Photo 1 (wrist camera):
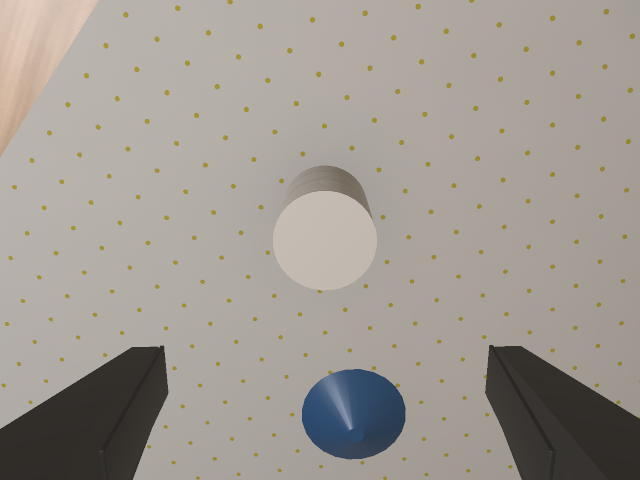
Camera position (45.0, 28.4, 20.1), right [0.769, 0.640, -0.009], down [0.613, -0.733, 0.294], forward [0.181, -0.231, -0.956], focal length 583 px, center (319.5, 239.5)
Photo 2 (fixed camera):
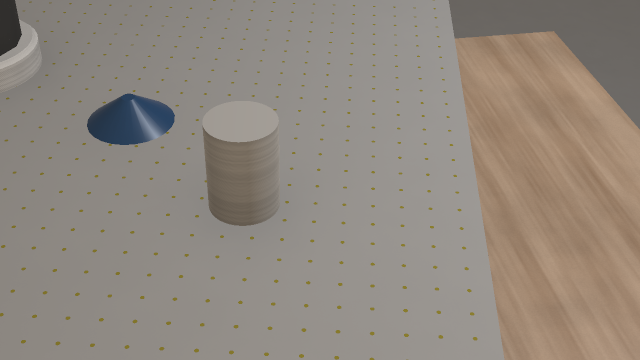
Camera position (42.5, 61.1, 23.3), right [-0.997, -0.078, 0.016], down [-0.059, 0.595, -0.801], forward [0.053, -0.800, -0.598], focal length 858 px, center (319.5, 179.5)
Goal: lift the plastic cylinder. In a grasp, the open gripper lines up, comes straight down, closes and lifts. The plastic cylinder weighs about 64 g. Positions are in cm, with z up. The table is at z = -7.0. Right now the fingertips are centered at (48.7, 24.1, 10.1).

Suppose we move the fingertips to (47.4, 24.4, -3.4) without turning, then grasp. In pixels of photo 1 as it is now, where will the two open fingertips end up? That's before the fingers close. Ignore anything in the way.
(231, 179) and (382, 178)

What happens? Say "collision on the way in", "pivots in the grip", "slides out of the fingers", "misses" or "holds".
slides out of the fingers

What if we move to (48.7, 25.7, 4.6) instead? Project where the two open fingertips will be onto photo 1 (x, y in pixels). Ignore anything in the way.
(252, 229) and (477, 228)

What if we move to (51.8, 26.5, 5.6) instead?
(357, 289) and (590, 288)

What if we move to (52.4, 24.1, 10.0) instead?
(317, 469) and (618, 469)

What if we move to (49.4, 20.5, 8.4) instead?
(120, 453) and (381, 453)
